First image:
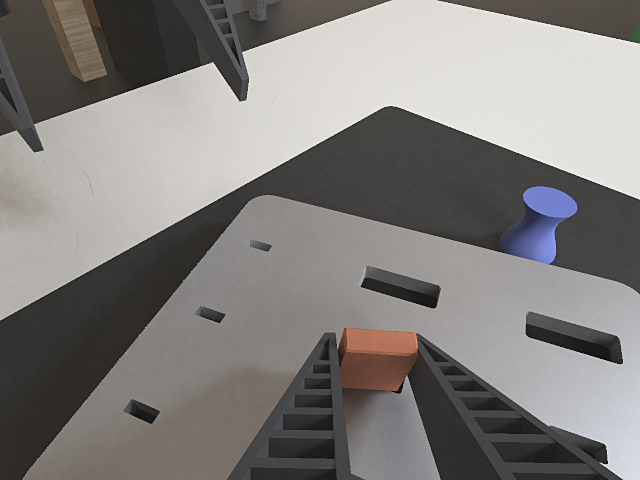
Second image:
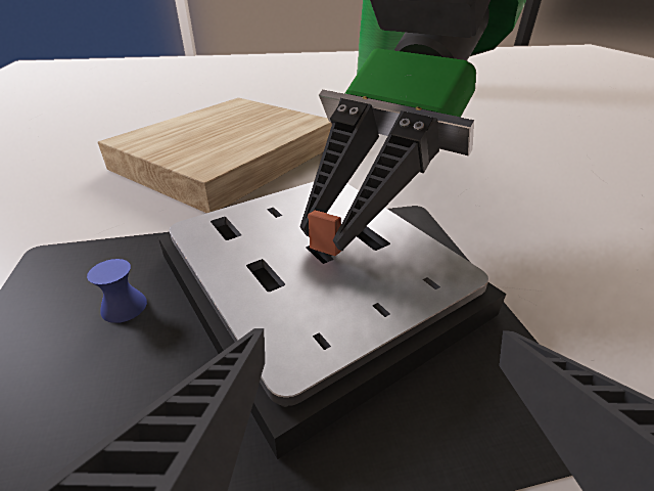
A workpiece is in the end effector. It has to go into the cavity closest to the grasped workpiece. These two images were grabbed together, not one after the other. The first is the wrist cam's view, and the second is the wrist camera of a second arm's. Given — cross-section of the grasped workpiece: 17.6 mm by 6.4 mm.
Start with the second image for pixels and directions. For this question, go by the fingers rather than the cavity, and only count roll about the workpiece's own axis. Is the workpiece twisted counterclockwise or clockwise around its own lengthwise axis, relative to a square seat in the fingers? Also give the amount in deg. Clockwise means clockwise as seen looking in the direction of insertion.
0°

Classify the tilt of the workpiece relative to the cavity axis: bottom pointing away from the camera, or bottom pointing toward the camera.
Toward

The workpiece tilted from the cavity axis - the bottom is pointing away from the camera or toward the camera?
Toward

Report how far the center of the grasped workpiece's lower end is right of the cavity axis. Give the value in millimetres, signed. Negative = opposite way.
3.5

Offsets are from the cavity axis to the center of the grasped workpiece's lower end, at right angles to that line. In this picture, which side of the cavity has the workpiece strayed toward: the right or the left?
It has strayed toward the right.

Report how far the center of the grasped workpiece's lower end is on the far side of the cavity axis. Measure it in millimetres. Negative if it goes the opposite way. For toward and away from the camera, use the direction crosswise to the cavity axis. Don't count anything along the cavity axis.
1.1

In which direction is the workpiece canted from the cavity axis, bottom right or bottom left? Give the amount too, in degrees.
Right, 2°

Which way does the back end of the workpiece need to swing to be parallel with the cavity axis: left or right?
Right

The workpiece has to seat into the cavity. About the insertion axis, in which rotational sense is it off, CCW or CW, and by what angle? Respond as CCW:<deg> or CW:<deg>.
CCW:21

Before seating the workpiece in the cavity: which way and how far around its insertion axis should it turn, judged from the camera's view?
clockwise 21°
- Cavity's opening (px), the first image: (371, 371)
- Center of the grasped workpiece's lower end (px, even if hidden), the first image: (364, 378)
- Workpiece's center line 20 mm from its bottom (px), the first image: (380, 343)
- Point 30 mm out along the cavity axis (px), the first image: (383, 305)
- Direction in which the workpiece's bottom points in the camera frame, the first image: [-0.09, 0.65, 0.75]
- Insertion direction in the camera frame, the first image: [0.01, 0.72, 0.70]
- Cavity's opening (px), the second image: (319, 253)
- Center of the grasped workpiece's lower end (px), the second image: (325, 250)
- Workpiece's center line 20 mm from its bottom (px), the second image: (324, 217)
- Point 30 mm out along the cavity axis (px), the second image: (319, 206)
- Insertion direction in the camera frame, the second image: [-0.01, 0.80, 0.60]
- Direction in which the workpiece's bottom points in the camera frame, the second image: [0.02, 0.87, 0.49]
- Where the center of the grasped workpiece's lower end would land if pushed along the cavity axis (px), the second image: (325, 252)
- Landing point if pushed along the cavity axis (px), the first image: (363, 380)

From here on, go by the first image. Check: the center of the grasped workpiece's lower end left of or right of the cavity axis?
Left

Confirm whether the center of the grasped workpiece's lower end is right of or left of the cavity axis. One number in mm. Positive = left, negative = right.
1.5
